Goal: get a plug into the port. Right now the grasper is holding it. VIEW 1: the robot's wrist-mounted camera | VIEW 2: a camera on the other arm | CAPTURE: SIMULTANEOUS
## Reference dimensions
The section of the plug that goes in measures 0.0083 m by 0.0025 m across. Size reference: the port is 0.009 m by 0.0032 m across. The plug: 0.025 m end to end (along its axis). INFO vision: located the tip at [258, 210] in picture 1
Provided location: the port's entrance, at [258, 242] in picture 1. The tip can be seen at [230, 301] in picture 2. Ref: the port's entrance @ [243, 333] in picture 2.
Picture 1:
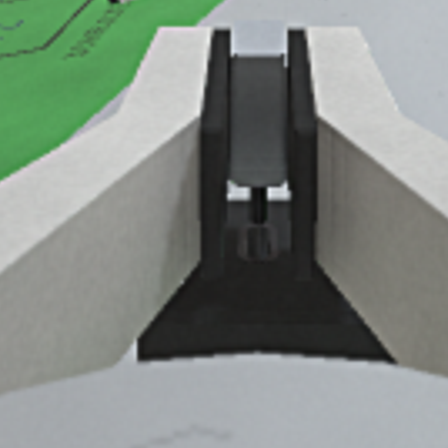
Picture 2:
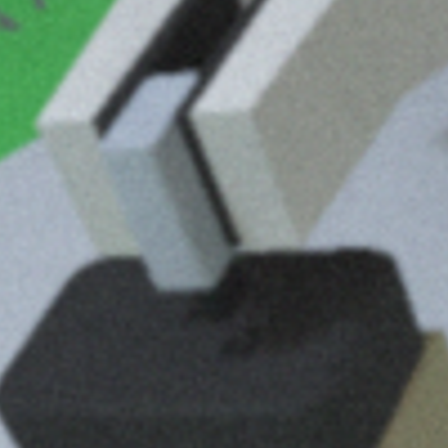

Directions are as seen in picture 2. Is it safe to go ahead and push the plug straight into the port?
Yes. It's lined up and straight, so push it straight in.

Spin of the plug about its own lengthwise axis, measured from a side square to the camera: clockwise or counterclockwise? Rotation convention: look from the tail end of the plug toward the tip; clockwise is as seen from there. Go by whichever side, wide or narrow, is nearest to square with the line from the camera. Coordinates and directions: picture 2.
Clockwise

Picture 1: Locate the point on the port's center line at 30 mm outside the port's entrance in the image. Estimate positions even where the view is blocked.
[258, 32]

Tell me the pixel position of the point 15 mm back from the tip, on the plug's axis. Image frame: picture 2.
[183, 190]

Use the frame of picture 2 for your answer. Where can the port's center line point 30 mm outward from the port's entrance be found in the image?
[147, 107]

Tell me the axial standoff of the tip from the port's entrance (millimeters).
4.7

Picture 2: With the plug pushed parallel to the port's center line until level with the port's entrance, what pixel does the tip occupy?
[243, 333]

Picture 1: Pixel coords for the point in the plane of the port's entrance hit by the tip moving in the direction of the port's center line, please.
[258, 242]

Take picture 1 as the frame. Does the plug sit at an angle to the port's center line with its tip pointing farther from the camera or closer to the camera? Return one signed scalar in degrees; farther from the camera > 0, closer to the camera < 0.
0
